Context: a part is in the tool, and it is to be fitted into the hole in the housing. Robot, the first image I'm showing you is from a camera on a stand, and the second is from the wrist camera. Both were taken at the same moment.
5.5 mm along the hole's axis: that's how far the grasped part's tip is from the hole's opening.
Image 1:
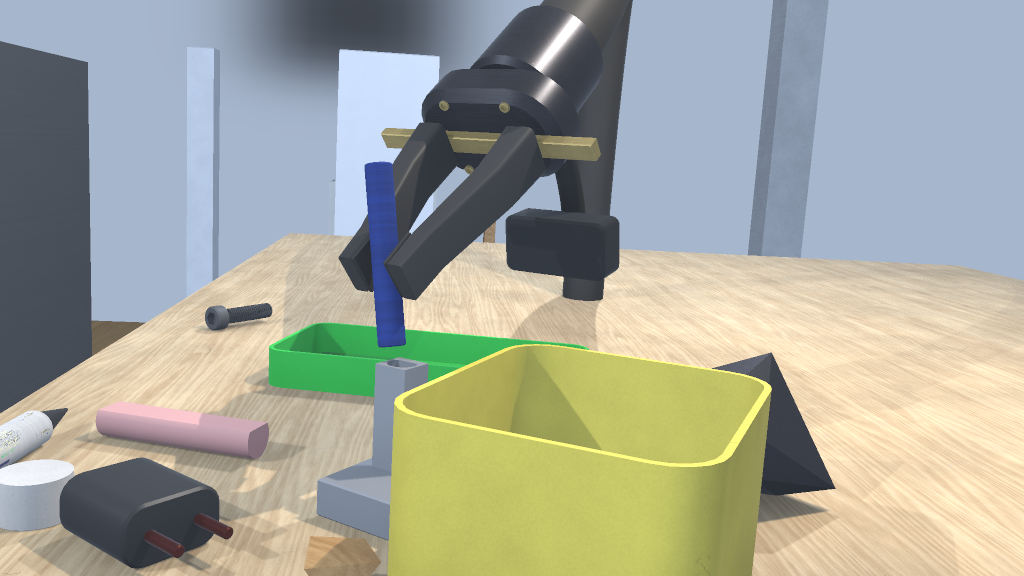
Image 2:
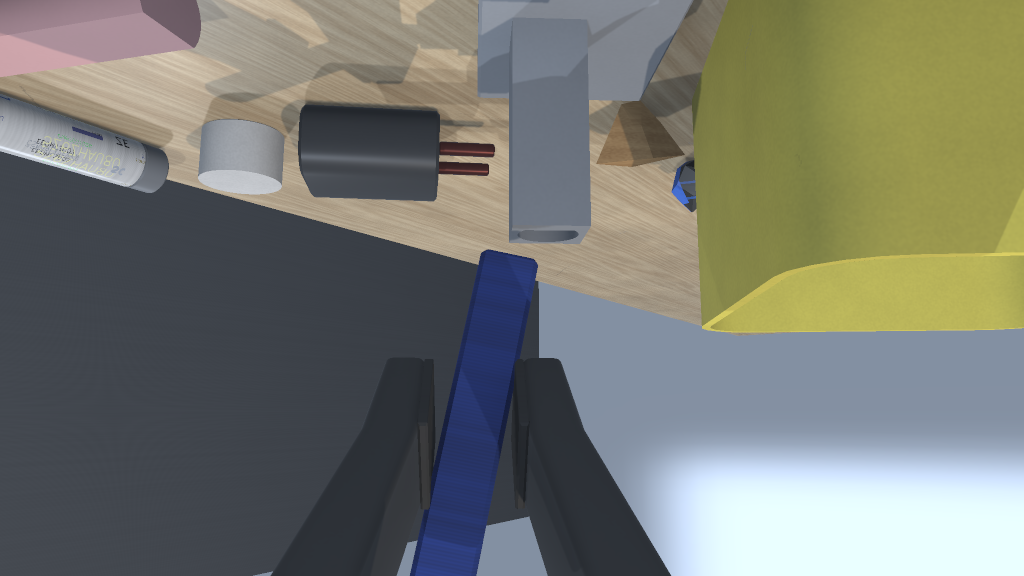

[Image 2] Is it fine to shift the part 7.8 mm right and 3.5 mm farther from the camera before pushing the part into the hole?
No. Swing the part's tail end 11° right and 5° farther from the camera, pivoting on its tip. Then make that move, and slide it straight in.
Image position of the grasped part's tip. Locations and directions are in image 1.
[392, 346]
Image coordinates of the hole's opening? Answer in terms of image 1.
[402, 363]
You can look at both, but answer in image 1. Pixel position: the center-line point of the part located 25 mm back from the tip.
[387, 286]
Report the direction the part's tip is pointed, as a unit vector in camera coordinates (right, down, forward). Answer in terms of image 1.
[0.08, 1.00, -0.01]
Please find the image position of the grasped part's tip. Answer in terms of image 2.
[509, 257]
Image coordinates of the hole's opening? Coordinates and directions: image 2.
[548, 234]
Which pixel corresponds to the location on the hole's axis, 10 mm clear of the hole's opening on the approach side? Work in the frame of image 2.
[548, 282]
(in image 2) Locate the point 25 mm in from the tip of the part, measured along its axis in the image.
[484, 380]
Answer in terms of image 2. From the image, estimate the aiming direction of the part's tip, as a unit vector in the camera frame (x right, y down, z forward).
[0.20, -0.95, 0.24]
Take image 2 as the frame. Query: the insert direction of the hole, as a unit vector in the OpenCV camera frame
[0.00, -0.99, 0.17]
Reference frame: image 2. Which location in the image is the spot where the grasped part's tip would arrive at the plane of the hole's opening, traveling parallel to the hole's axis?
[509, 231]
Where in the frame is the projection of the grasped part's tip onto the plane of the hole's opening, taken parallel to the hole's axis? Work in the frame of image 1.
[391, 358]
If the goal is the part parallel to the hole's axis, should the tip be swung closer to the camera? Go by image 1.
No
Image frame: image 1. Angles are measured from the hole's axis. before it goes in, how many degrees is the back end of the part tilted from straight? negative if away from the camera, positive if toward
-10°
